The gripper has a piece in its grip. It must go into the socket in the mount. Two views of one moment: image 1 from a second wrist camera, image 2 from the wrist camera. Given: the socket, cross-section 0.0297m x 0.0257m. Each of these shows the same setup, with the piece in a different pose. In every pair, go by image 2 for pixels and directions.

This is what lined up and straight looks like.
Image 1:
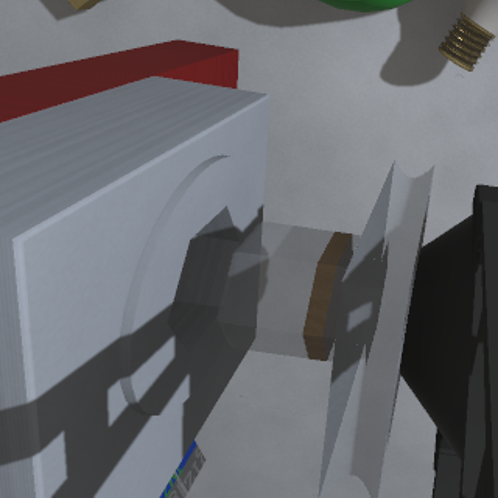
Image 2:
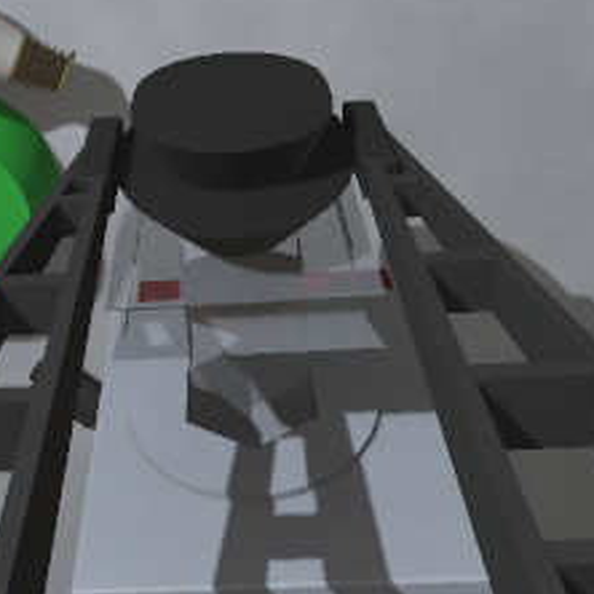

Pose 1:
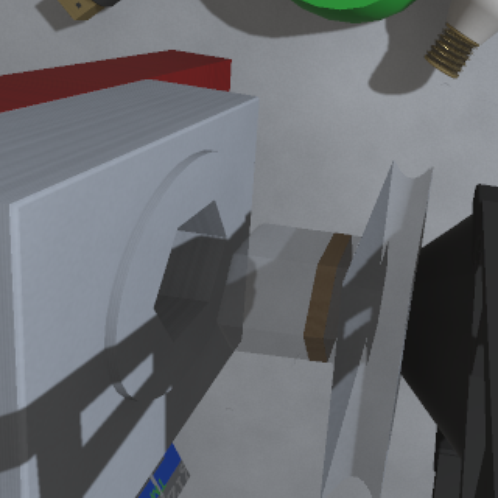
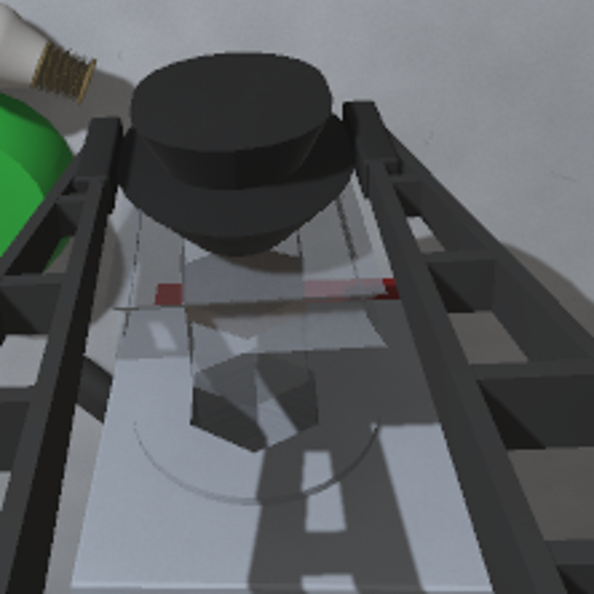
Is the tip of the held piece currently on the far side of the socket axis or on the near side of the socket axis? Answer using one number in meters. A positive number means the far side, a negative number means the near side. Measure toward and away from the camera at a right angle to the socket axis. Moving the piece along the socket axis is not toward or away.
-0.0037
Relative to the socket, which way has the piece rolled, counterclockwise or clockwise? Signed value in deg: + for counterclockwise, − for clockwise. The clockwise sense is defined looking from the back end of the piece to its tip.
3
